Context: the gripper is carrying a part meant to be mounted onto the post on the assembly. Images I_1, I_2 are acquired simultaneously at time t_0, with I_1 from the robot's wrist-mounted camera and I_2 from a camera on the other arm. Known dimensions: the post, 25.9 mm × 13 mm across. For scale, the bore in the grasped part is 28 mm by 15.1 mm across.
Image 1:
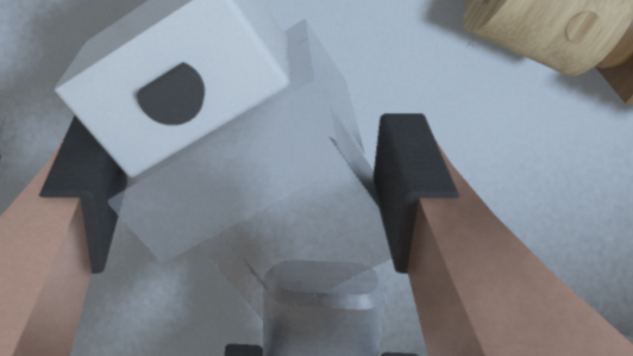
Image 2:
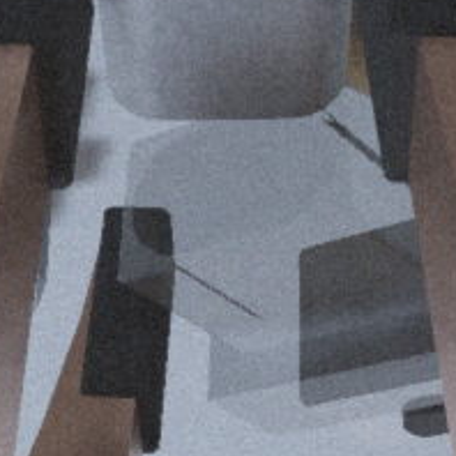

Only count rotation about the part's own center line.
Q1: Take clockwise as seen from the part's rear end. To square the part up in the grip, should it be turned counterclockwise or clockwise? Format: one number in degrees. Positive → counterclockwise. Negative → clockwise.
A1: 2
